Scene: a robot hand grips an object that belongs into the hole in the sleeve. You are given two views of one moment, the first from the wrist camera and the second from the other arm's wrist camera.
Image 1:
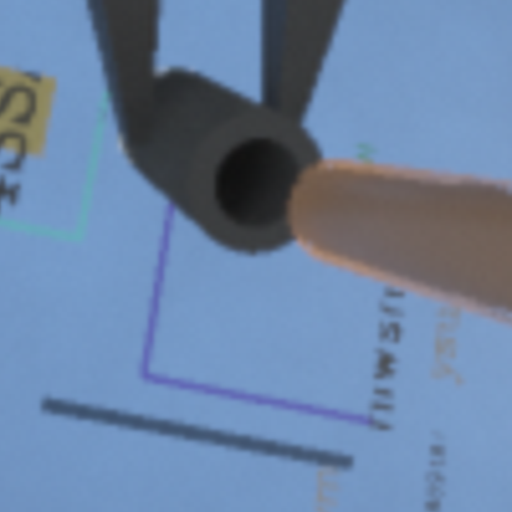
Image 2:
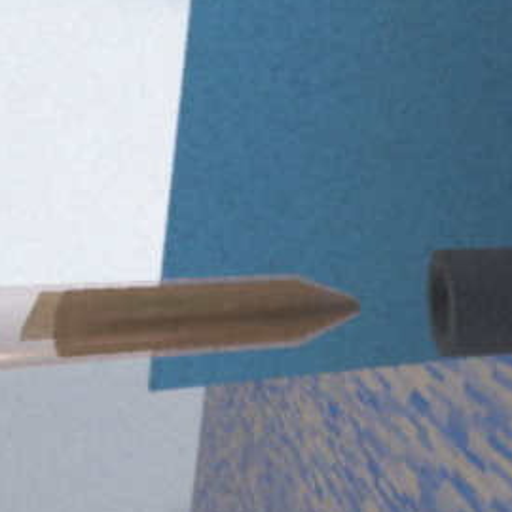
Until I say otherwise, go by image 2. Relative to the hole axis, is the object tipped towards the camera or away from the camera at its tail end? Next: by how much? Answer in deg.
towards, 9°
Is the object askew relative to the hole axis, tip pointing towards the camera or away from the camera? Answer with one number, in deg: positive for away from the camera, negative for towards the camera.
+9
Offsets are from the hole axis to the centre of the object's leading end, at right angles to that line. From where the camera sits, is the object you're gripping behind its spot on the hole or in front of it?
In front
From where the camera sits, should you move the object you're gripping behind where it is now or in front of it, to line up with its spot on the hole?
Behind
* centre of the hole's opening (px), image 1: [258, 183]
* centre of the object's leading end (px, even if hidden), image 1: [302, 202]
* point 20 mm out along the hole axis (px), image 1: [302, 213]
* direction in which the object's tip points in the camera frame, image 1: [-0.22, 0.07, 0.97]
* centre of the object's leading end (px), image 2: [357, 306]
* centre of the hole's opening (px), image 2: [439, 301]
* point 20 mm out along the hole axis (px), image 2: [355, 304]
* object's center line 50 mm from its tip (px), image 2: [116, 319]
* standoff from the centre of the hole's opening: 19.7 mm
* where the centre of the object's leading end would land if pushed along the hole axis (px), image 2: [441, 303]
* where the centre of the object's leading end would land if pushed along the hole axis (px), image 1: [259, 174]
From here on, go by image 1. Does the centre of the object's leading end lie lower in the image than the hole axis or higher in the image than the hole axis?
higher
